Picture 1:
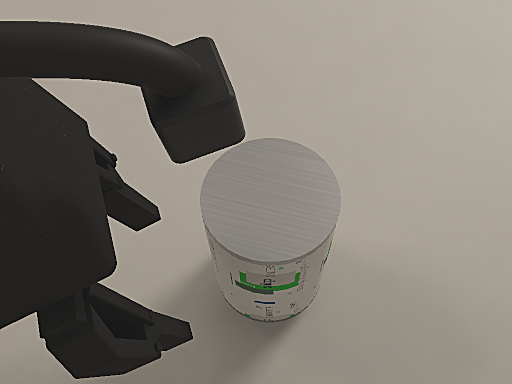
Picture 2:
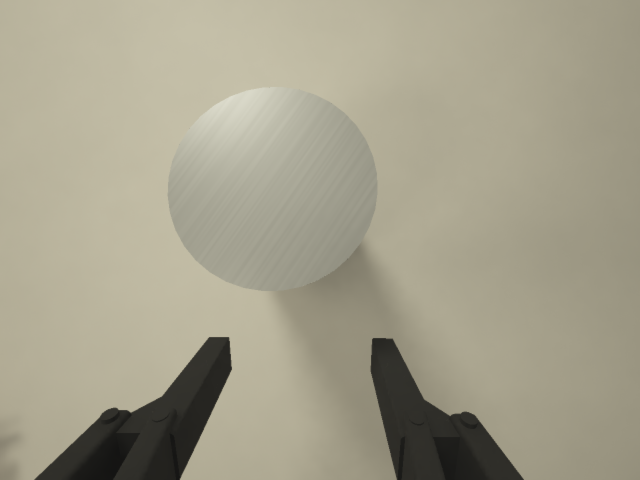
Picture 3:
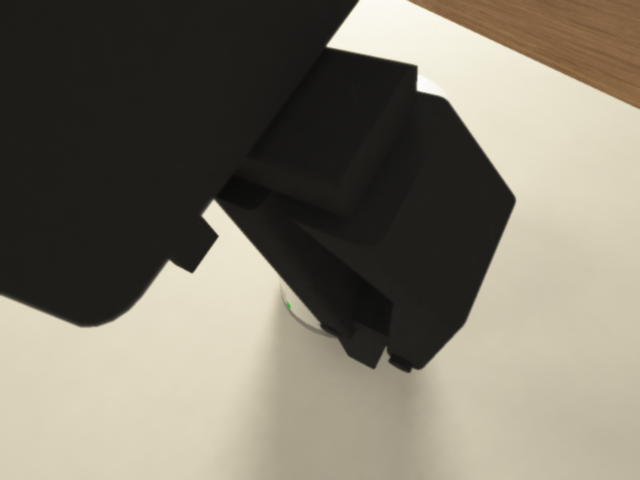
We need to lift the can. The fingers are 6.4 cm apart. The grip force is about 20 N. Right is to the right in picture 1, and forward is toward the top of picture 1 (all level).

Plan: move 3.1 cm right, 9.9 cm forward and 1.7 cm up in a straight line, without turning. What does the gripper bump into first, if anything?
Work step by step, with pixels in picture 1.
Path of the gripper's tip: [161, 274] to [219, 114]
Height above the table: 7.2 cm to 8.9 cm
After 4.2 cm, a finger hits the can at [213, 248].
Answer: The can
